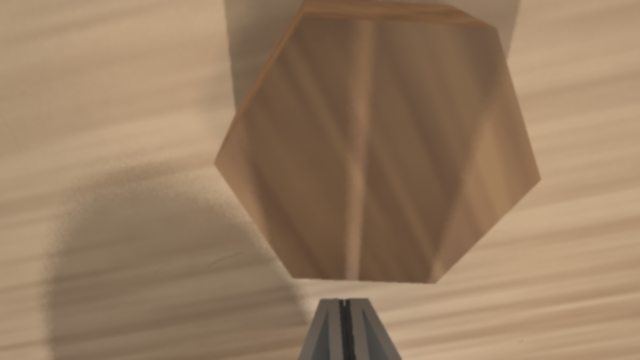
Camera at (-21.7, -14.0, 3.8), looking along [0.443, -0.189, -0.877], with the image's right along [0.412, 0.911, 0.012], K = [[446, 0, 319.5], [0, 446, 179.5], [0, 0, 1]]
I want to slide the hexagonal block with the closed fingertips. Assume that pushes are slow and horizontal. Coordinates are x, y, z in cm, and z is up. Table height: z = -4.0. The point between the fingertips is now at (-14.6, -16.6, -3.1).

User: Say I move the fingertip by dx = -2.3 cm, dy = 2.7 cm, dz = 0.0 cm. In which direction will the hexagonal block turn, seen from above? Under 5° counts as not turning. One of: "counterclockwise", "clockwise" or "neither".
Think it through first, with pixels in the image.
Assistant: The push goes from (343, 329) to (432, 204).
In the image, it goes mostly up.
The center of mass is at (371, 142).
The push's line passes right of the center of mass.
Pushing up, right of the center of mass, turns it counterclockwise.
Answer: counterclockwise

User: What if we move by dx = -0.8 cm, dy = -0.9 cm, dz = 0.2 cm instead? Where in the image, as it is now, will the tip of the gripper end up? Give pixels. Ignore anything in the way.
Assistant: (291, 321)
